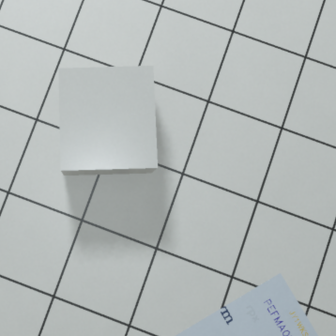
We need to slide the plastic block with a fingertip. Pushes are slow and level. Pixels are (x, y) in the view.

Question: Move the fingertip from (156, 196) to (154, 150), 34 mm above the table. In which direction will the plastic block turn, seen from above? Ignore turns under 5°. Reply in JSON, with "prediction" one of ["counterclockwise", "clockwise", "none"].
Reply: {"prediction": "counterclockwise"}

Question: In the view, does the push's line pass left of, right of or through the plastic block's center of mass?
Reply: Right of it

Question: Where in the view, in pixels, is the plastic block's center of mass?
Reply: (106, 122)
